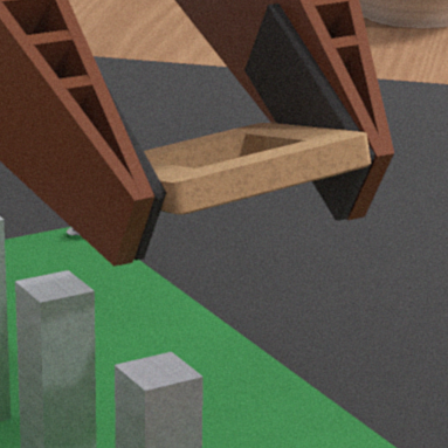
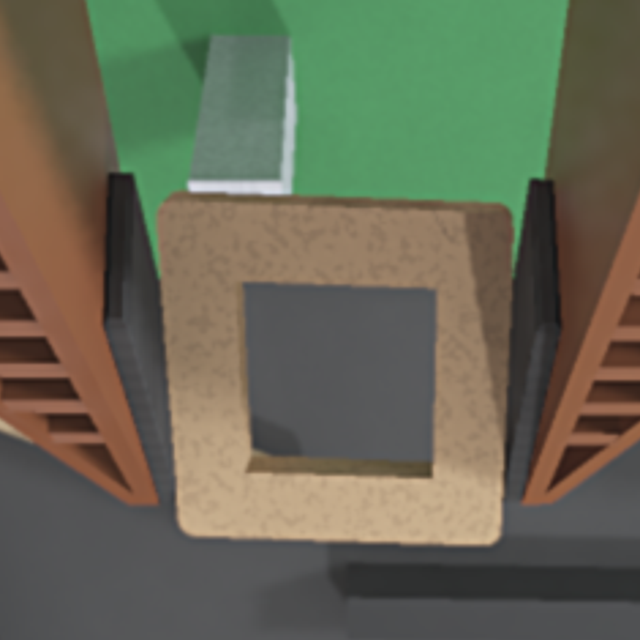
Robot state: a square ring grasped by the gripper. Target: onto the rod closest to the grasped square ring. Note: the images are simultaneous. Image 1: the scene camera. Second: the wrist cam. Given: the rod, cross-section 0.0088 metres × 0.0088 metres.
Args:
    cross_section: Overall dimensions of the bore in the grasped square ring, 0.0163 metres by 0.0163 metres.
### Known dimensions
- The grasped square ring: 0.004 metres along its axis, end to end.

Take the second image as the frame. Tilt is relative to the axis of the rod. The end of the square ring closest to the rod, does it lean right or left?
It leans right.
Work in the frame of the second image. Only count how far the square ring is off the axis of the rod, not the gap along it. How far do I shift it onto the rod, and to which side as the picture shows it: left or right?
10 mm to the left
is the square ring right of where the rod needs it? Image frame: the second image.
yes
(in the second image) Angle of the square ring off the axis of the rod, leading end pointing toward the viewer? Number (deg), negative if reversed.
-14
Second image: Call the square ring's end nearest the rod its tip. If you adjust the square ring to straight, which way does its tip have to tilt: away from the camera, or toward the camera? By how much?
Toward the camera, 14 degrees
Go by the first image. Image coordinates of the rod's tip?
(158, 370)
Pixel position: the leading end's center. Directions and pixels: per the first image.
(226, 181)
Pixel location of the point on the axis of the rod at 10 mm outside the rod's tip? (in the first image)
(158, 303)
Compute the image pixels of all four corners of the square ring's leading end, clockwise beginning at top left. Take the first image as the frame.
(85, 196), (266, 151), (375, 165), (180, 216)
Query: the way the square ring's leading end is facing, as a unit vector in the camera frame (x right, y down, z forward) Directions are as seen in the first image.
[0.17, 0.95, 0.26]
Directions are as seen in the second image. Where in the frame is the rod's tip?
(239, 225)
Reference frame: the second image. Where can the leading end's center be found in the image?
(341, 368)
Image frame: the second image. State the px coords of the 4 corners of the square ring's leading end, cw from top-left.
(163, 188), (514, 202), (498, 526), (187, 516)
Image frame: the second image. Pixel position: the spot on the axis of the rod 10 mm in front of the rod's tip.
(233, 277)
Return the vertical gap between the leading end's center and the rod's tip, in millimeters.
25 mm
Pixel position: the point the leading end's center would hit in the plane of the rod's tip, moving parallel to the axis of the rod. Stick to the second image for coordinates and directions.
(341, 226)
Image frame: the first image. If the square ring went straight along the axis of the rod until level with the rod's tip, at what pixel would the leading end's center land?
(223, 356)
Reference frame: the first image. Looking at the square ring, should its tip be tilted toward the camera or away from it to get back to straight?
away
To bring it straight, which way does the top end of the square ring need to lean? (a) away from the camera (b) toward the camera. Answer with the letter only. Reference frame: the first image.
b
